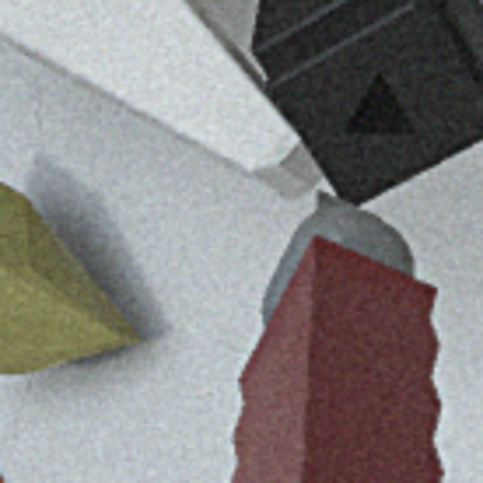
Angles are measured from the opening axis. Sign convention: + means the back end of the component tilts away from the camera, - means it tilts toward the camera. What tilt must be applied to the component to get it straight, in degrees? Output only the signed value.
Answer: -1.5
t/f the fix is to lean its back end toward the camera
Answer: true
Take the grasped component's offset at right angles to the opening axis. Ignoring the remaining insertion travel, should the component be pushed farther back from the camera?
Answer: Yes.
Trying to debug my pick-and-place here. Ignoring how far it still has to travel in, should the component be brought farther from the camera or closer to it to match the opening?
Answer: Farther
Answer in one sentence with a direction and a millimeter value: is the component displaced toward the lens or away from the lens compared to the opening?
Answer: It is displaced 1.7 mm toward the lens.
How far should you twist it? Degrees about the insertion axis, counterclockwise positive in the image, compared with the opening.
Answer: -33.2
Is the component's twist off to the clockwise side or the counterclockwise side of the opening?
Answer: counterclockwise
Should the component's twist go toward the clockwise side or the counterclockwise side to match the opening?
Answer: clockwise
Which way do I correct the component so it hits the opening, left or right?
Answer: right
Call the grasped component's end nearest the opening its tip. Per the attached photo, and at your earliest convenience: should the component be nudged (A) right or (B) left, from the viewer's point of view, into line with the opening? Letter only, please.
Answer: A
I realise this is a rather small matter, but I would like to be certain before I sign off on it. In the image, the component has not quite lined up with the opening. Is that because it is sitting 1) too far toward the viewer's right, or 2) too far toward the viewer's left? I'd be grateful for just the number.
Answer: 2
